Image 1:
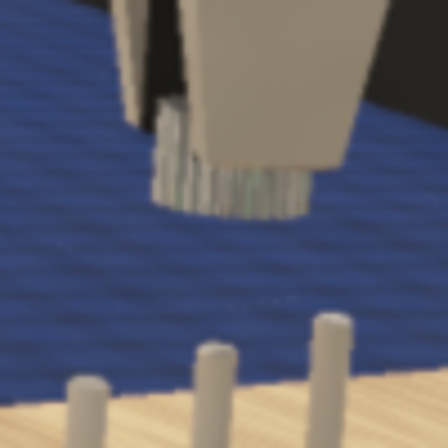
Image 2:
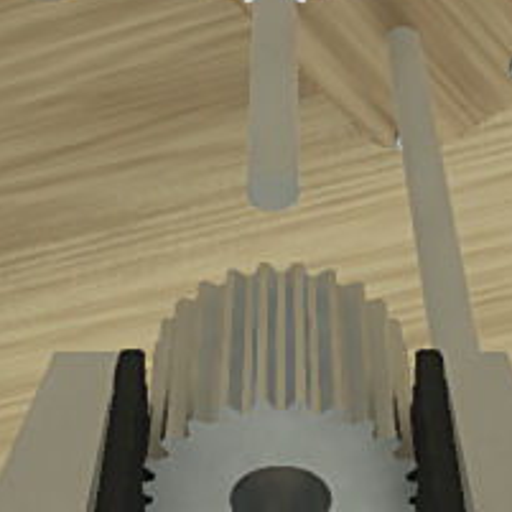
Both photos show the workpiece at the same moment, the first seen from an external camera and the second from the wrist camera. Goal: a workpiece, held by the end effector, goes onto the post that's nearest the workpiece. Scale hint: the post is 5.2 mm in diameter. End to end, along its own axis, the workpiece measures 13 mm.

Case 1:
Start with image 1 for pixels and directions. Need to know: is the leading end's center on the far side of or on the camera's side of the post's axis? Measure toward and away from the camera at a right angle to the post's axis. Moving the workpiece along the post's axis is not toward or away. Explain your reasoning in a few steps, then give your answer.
Image 1: leading end at (230, 204), post at (217, 346)
Image 2: leading end at (280, 357), post at (272, 195)
Let g be the gap along the axis, d the offset away from image 1's camera, and s the offset to the right in image 1
s ≈ 0.3 mm
In image 1 it looks 18.4 mm out along the axis: 0.98 g + 0.2 d = 18.4
In image 2 it looks 0.8 mm across the axis (right is positive): 0.94 d - 0.34 s = 0.8
Solving: g = 18.6 mm, d = 1.0 mm
Answer: Far side
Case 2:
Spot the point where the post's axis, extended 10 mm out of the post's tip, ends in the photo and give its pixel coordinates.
(223, 271)
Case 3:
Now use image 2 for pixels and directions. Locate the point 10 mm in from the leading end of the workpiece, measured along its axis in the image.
(280, 466)
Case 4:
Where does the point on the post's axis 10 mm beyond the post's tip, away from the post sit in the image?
(272, 272)
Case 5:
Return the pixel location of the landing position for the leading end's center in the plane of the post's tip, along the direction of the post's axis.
(280, 200)
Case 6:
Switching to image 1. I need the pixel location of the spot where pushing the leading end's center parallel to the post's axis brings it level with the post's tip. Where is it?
(219, 345)
